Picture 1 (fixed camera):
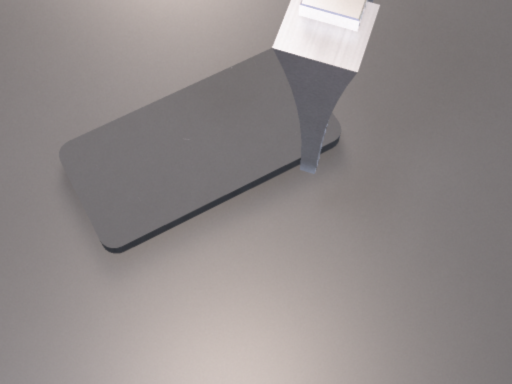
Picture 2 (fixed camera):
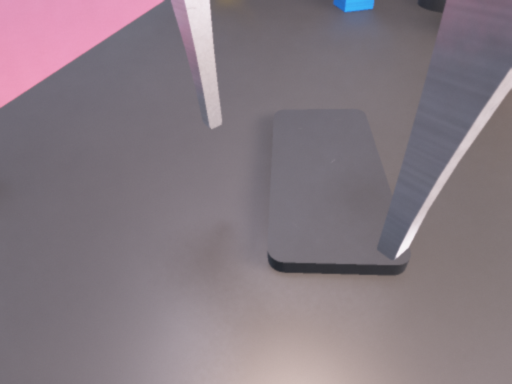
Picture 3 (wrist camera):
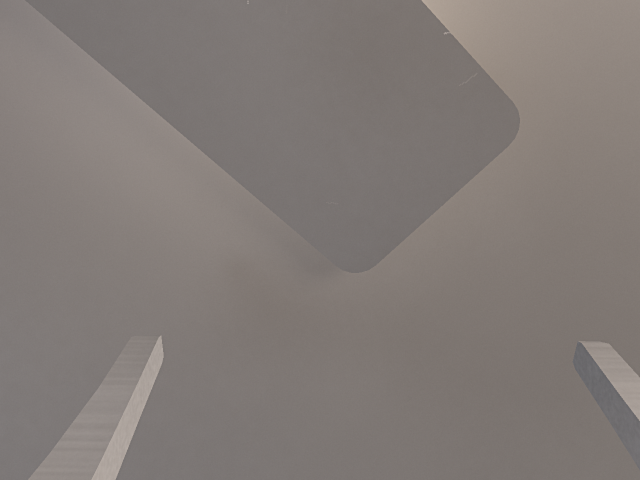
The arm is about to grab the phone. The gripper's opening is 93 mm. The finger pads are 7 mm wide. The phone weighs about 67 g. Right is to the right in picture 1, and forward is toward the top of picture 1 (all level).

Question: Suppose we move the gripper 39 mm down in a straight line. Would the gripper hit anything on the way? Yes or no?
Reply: No
